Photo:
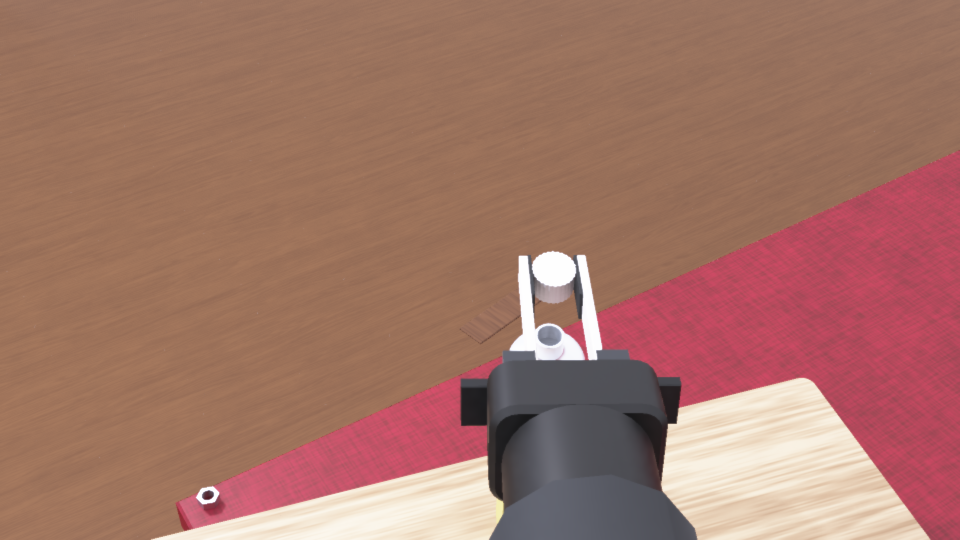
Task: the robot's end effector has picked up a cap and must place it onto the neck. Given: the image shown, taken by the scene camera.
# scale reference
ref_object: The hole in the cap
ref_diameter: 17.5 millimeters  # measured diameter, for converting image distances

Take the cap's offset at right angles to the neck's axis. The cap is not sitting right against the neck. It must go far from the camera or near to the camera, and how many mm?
Near to the camera, by 5.7 mm.
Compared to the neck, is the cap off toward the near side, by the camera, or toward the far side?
Toward the far side, 5.7 mm.
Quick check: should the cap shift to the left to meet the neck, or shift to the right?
It should shift to the right.
